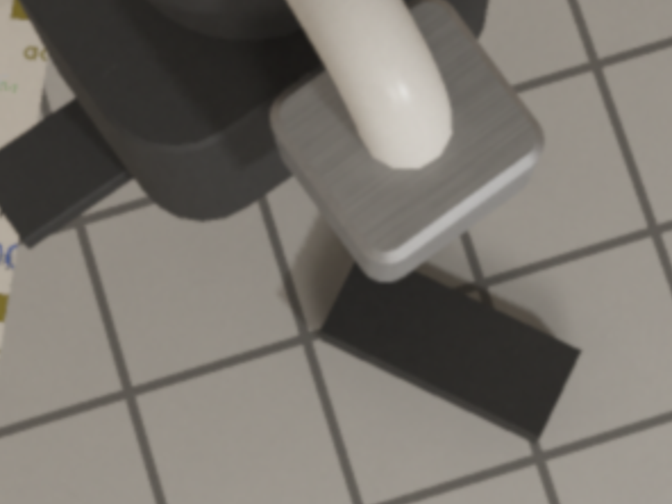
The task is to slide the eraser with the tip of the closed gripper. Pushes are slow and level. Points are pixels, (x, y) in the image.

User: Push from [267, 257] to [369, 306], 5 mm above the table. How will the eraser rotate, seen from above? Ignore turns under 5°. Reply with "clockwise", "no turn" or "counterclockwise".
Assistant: no turn
